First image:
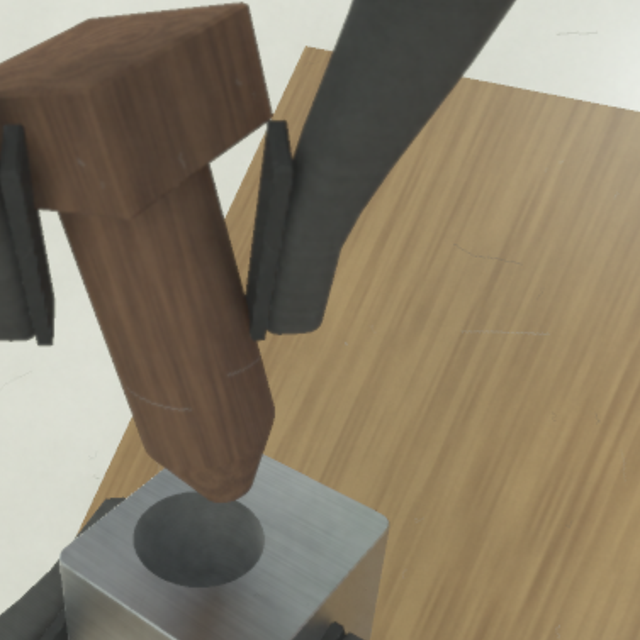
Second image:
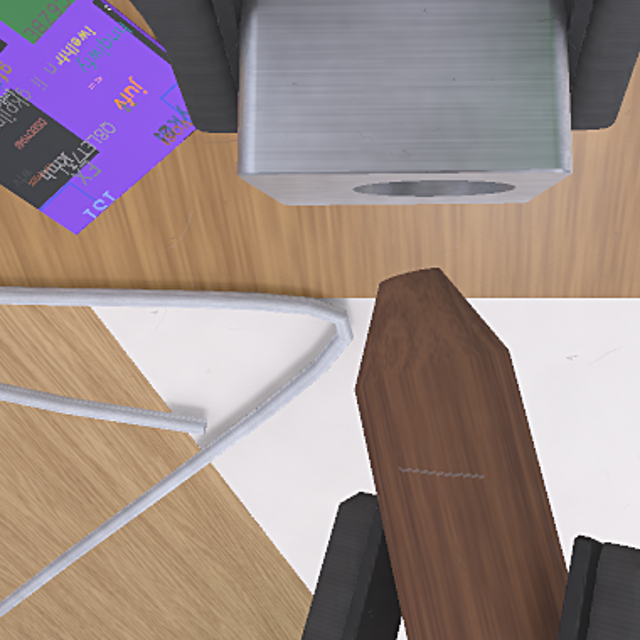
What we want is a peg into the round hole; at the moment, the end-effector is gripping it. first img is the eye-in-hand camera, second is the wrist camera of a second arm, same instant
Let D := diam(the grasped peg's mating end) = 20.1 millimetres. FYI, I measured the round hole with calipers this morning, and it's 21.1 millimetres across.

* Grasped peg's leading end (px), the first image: (227, 484)
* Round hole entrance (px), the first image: (198, 536)
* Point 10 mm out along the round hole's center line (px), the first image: (199, 490)
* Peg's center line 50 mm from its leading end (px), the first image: (133, 188)
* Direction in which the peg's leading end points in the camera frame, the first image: [0.26, 0.82, 0.51]
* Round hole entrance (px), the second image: (434, 189)
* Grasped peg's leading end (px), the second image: (409, 276)
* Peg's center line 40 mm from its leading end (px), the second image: (489, 610)
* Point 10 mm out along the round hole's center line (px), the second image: (435, 267)
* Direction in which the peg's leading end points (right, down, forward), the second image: [-0.23, -0.93, 0.30]
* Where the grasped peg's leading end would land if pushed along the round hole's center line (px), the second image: (409, 191)
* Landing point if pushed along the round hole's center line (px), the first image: (225, 535)
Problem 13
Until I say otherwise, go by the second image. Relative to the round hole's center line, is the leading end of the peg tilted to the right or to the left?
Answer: Left
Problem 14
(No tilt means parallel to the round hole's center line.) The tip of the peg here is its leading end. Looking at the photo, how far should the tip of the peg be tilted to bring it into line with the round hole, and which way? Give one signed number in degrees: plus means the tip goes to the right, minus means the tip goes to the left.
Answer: 13°
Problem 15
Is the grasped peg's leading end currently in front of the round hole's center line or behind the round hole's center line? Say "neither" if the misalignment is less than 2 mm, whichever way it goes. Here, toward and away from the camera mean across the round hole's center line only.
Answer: Behind
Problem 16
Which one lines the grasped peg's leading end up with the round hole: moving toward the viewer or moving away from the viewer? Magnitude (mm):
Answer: Toward, 2.8 mm
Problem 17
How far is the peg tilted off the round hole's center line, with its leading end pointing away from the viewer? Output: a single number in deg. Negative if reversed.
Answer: 8
